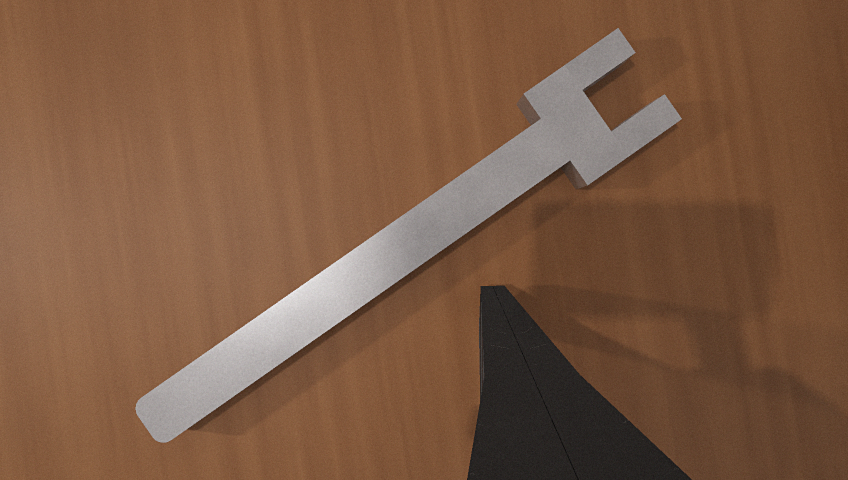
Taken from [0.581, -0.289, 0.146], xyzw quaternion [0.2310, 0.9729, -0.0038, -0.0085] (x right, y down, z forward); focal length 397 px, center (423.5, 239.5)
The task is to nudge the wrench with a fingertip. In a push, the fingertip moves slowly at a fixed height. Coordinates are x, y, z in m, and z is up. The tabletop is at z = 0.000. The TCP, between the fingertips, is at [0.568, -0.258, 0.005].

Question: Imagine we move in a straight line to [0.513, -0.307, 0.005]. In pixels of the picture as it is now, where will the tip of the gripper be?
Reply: [564, 112]

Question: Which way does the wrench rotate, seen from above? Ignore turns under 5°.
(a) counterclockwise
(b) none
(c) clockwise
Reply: a

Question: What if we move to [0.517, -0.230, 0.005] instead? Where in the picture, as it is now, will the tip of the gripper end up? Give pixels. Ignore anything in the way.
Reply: [651, 308]

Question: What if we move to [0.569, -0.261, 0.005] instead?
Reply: [483, 299]
